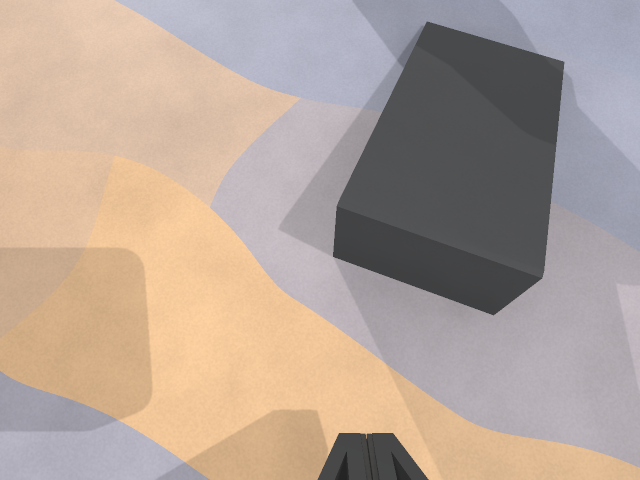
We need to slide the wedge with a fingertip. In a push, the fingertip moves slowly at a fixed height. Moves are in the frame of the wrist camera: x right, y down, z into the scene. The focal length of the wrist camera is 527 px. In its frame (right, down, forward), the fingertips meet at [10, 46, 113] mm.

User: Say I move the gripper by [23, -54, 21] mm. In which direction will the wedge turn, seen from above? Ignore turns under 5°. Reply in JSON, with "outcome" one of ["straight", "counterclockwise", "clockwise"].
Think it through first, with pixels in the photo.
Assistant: The push goes from [365, 455] to [446, 211].
In the photo, it goes mostly up.
The center of mass is at [453, 170]. Projected to the push's height, it's at [470, 135].
The push's line passes through the center of mass.
Pushing up, through the center of mass, slides it with almost no turn.
Answer: {"outcome": "straight"}
